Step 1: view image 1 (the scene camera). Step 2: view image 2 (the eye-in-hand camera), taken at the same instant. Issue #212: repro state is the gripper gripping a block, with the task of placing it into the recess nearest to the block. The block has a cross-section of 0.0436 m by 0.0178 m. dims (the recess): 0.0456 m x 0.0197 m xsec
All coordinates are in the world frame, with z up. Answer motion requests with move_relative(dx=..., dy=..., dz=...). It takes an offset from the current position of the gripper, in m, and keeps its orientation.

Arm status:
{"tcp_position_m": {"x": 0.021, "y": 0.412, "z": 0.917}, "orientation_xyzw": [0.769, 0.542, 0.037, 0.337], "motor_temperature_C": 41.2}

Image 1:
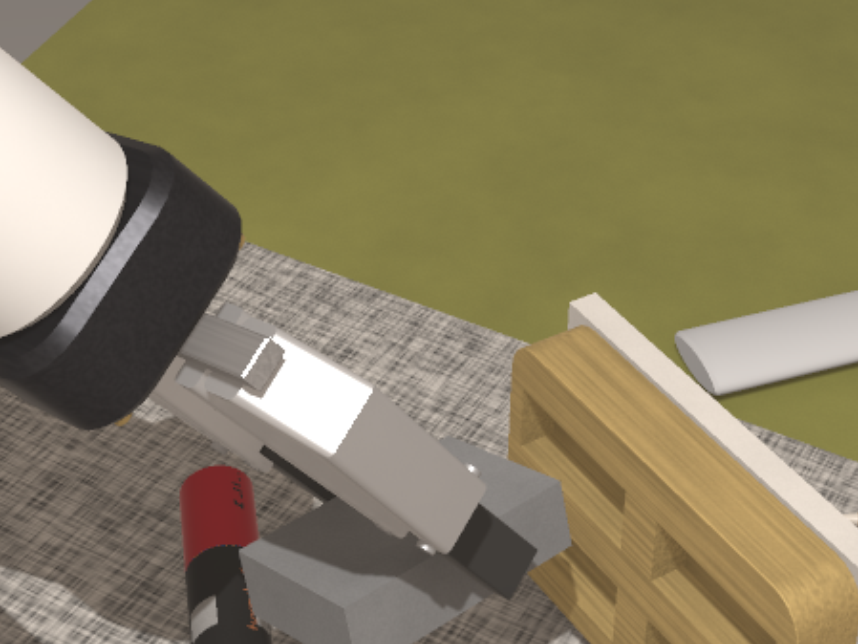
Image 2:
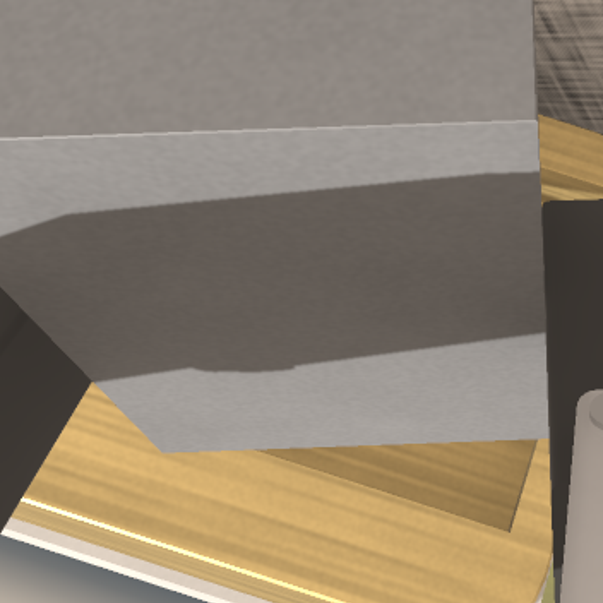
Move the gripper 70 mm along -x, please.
move_relative(dx=-0.070, dy=0.000, dz=0.000)
